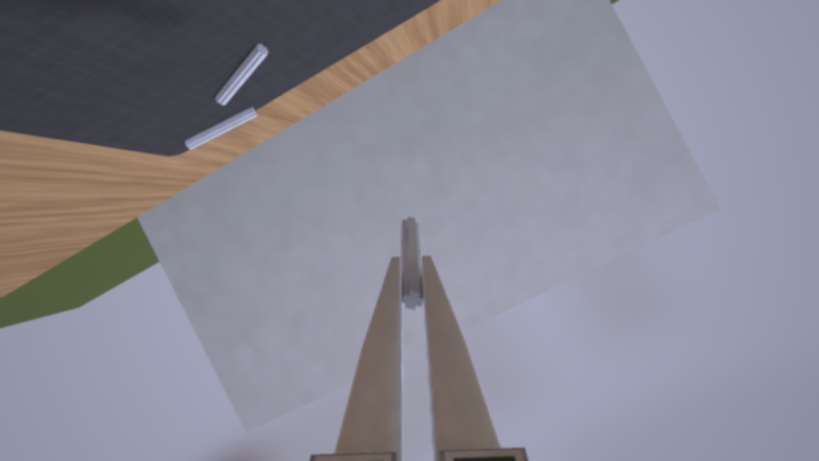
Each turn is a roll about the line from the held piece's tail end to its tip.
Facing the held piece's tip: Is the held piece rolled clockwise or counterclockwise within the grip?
counterclockwise
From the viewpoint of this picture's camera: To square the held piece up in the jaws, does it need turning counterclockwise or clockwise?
counterclockwise
